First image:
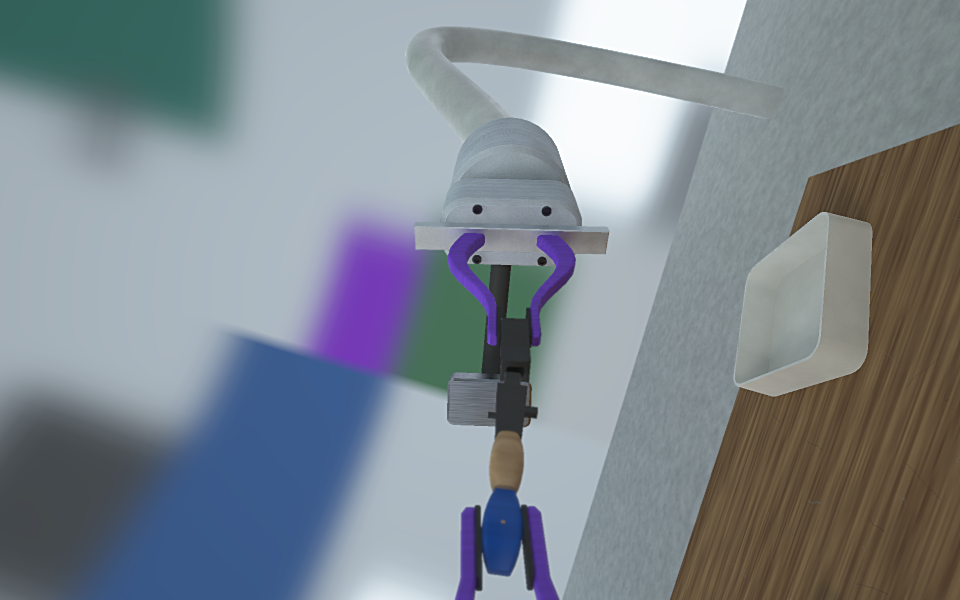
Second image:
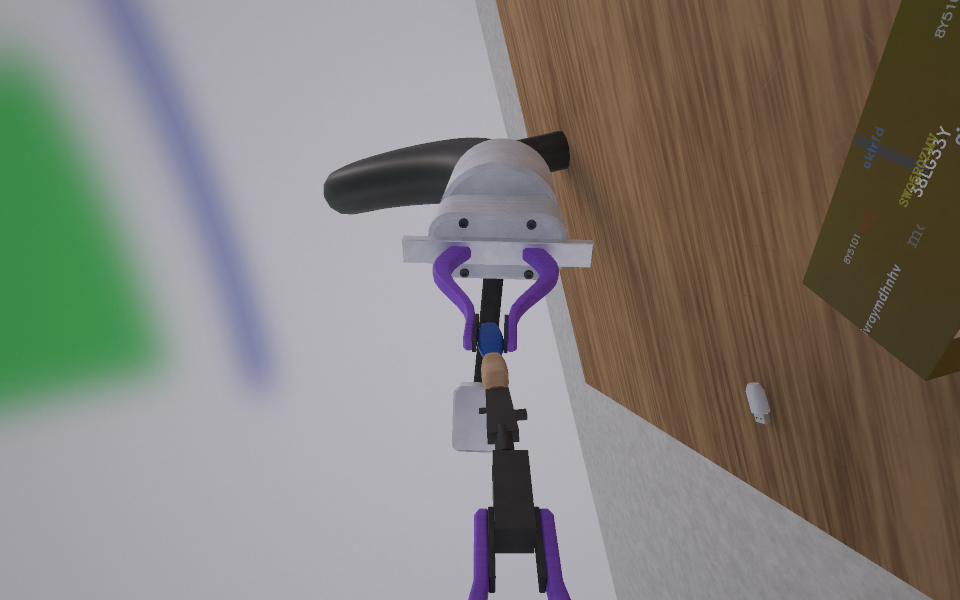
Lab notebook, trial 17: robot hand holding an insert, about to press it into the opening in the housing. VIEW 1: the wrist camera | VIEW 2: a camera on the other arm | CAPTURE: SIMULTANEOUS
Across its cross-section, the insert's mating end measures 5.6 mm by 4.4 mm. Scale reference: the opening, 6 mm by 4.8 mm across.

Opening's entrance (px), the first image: (515,371)
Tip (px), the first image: (512,375)
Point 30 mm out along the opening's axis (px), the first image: (517,442)
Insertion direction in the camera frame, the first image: [0.04, -0.54, 0.84]
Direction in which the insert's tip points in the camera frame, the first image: [0.10, -0.57, 0.82]
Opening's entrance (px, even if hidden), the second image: (509,461)
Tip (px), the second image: (505,454)
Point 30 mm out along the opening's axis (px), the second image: (505,389)
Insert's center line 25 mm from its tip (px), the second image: (497,393)
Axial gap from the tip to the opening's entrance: 3.0 mm
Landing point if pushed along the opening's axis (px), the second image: (506,463)
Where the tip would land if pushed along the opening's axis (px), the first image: (512,369)
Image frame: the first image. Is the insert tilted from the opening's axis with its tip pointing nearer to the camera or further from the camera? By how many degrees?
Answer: 2° nearer
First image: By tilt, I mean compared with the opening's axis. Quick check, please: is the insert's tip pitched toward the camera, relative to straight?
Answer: Yes
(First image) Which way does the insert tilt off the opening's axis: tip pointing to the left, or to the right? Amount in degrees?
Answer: 4° right
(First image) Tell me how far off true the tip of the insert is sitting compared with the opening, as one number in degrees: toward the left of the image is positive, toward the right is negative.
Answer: -4°
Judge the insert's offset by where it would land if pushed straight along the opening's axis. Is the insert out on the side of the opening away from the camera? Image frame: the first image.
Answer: No
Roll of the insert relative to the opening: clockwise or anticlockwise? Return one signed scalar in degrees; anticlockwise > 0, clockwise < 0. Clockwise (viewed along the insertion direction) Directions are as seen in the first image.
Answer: -3
